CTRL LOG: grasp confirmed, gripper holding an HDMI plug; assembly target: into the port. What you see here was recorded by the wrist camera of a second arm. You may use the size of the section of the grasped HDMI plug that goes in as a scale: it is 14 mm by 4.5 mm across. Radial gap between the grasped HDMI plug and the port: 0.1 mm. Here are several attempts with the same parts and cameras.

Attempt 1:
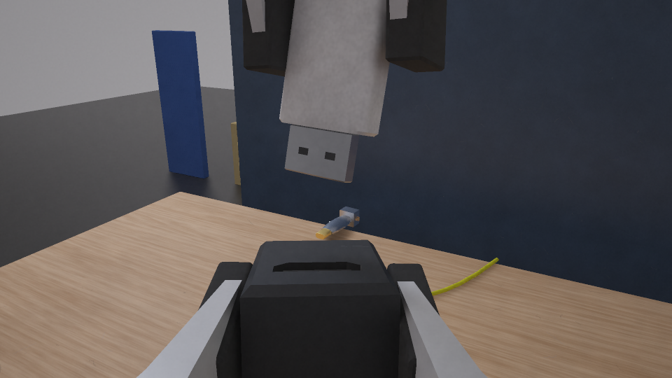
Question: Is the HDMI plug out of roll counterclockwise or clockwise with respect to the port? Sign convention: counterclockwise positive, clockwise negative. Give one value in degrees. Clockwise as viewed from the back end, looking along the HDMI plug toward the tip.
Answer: -36

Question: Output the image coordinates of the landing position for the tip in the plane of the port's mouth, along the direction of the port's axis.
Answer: (320, 242)

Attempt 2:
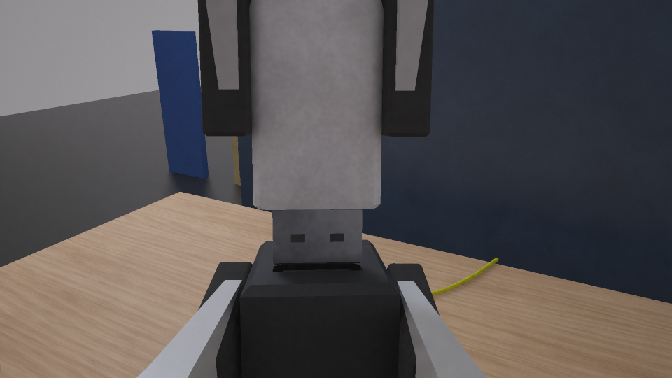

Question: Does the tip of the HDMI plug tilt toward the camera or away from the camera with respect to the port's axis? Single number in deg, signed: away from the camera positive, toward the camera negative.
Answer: 0

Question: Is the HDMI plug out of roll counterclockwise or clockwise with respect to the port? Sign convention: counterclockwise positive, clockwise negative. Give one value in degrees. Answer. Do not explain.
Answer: 0

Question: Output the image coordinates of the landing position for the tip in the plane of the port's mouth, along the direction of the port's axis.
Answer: (317, 266)

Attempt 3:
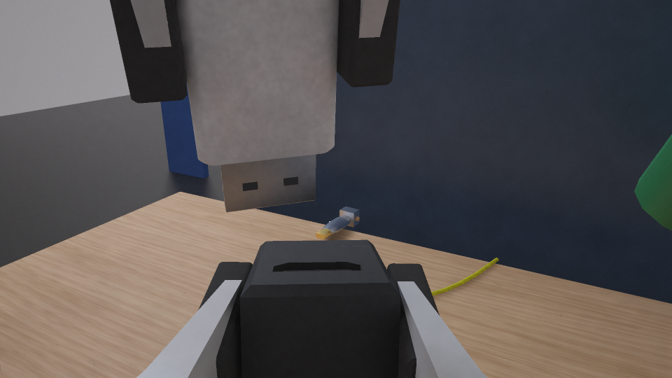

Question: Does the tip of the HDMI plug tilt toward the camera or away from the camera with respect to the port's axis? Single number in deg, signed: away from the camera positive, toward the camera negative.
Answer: 24

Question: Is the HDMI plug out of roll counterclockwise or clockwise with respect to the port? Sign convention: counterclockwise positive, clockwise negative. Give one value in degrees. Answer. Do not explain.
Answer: 14

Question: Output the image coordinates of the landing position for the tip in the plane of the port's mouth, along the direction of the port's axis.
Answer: (270, 266)
